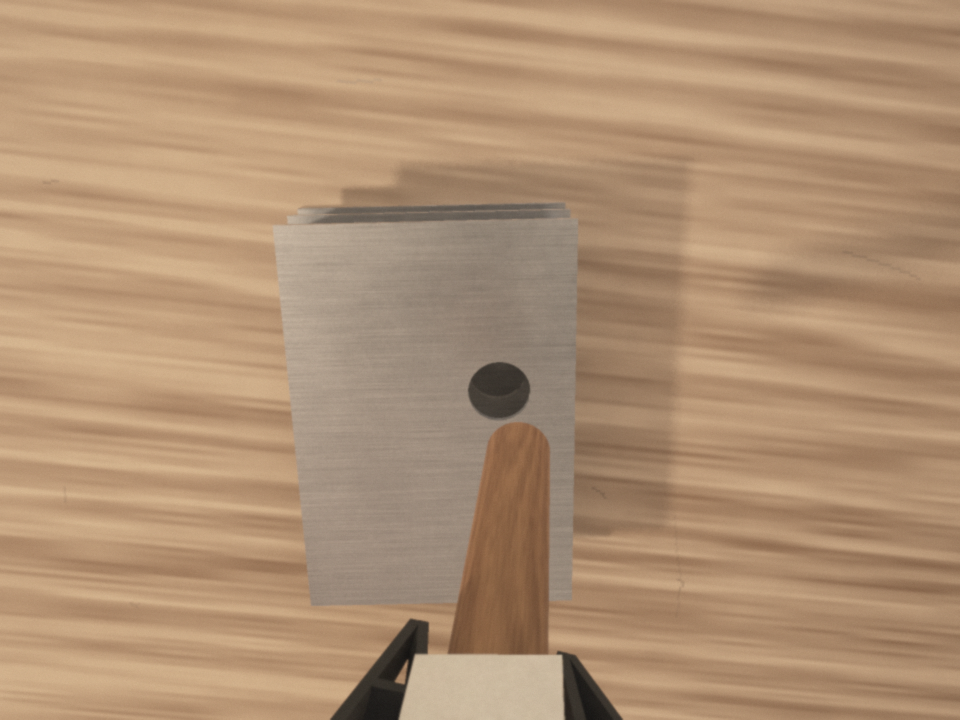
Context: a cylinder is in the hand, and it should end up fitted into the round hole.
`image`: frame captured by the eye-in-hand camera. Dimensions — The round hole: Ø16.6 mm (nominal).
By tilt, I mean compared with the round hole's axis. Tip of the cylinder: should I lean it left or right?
Left.
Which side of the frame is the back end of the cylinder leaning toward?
Left
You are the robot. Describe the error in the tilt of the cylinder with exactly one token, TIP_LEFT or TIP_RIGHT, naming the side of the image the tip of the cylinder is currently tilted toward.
TIP_RIGHT
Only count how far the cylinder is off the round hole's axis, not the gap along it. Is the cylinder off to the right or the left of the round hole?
It's off to the right.
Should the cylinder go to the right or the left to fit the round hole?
It should go to the left.
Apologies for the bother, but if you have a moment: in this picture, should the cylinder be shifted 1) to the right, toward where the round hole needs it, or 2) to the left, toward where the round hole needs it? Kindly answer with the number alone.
2
